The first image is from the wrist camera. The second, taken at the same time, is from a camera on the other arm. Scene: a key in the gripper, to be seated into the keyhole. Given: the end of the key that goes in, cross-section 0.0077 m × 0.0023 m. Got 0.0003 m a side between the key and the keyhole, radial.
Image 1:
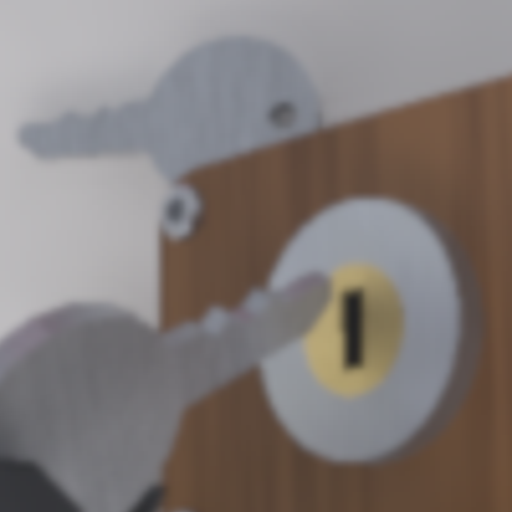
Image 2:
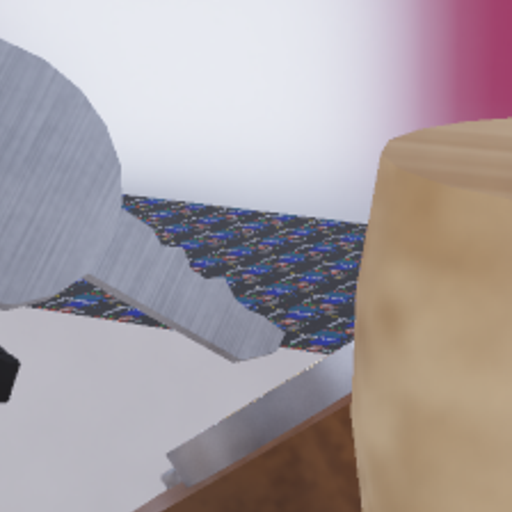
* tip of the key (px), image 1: (325, 283)
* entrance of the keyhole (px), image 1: (352, 329)
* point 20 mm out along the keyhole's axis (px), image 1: (207, 307)
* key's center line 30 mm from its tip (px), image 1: (81, 424)
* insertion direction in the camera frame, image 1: [0.63, 0.00, 0.77]
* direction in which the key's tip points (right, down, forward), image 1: [0.70, -0.50, 0.51]
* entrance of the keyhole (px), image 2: (279, 385)
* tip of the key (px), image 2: (276, 344)
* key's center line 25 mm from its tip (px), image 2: (53, 214)
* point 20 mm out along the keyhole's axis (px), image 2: (170, 213)
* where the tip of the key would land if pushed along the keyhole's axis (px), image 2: (296, 375)
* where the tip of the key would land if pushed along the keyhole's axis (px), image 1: (350, 288)

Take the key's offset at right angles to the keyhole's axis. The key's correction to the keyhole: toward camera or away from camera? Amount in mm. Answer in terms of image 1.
Toward camera, 1.3 mm.

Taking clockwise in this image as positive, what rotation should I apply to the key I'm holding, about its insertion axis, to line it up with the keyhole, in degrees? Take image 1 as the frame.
-35°

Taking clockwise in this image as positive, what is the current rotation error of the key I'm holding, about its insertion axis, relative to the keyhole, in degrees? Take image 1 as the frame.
+35°

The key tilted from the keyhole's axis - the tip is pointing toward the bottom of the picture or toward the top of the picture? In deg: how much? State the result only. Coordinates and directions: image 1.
up, 32 deg

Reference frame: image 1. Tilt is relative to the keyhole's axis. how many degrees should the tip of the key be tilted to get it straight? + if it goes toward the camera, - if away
-7°

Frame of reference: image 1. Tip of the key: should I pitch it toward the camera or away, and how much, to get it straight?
Away, 7°

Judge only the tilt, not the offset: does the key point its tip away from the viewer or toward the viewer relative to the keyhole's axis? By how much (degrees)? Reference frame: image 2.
away, 19 deg

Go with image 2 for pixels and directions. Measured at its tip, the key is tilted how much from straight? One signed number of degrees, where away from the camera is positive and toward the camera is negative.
+19°
